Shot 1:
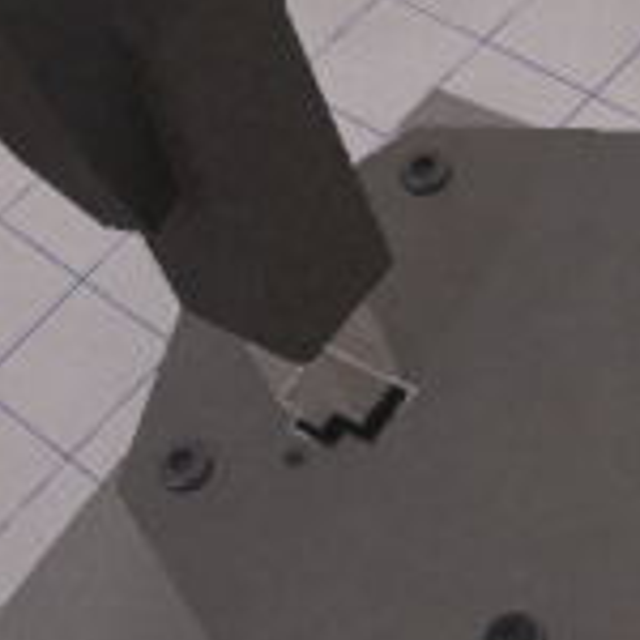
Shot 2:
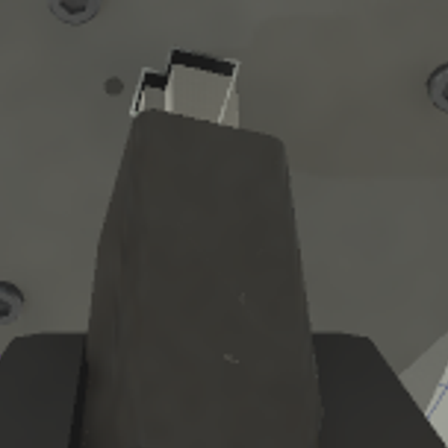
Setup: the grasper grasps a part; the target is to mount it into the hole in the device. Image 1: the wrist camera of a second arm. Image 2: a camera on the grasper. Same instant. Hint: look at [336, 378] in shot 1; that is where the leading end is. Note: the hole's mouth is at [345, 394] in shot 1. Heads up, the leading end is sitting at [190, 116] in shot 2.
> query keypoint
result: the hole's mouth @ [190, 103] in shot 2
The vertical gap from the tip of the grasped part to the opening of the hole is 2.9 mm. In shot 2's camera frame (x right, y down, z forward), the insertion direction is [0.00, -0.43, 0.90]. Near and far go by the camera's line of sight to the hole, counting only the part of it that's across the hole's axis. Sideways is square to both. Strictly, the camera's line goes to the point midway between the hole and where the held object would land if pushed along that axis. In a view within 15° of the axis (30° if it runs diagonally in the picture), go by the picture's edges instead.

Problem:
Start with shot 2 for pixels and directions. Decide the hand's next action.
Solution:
It's lined up and straight, so push it straight in.
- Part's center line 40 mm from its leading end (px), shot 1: [194, 97]
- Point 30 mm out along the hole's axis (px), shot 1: [246, 197]
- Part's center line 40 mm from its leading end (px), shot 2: [189, 385]
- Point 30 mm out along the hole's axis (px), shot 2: [190, 279]
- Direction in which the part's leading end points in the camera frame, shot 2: [0.00, -0.43, 0.90]
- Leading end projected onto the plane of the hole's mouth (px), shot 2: [190, 103]
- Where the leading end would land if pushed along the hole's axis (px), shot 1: [344, 395]

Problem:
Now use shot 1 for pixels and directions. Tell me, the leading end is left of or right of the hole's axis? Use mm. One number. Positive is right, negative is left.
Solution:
0
